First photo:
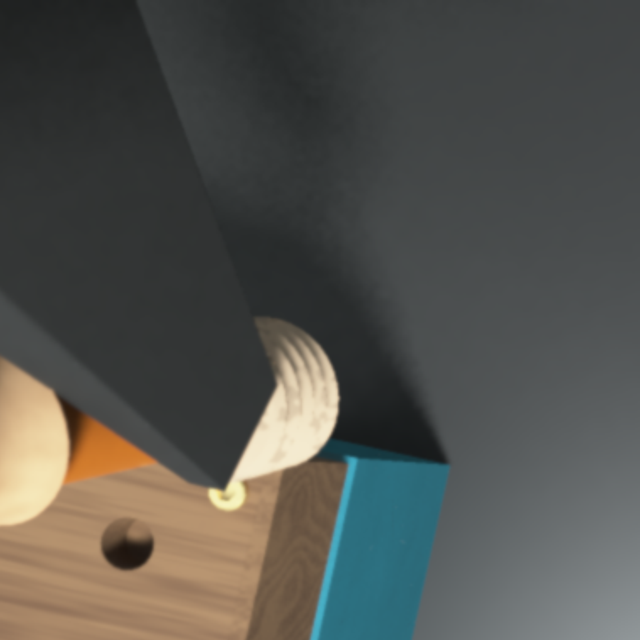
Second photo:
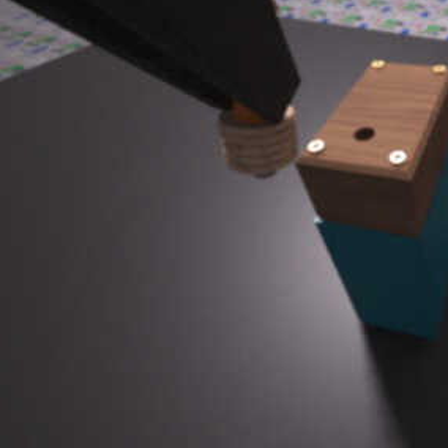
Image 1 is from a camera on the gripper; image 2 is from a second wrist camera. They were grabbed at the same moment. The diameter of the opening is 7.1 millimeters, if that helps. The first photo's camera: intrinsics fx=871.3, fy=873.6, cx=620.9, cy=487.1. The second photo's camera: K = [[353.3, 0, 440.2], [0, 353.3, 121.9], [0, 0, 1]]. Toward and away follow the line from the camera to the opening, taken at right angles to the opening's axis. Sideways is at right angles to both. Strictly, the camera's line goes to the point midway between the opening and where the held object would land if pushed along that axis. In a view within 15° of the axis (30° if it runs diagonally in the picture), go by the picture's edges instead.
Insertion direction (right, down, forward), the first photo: [-0.01, -0.01, 1.00]

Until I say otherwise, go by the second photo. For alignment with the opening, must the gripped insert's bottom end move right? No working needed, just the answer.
Yes

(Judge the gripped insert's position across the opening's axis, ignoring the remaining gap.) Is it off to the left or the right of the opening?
left

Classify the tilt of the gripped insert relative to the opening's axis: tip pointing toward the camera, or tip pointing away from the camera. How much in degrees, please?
Toward, 4°
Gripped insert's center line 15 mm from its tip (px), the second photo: (259, 126)
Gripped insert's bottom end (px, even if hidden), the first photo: (295, 390)
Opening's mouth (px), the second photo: (364, 133)

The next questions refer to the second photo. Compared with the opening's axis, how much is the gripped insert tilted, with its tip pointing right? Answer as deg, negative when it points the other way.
-14
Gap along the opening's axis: 3.9 mm

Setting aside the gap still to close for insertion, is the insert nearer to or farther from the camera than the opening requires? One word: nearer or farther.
nearer

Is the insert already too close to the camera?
Yes
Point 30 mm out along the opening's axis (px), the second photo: (344, 52)
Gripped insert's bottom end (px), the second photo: (265, 171)
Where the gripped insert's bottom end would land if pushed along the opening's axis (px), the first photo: (305, 392)
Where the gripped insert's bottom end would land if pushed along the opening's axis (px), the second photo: (269, 181)
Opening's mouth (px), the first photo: (126, 543)
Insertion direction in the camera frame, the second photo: [0.05, 0.78, 0.62]
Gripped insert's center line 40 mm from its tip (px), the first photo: (44, 425)
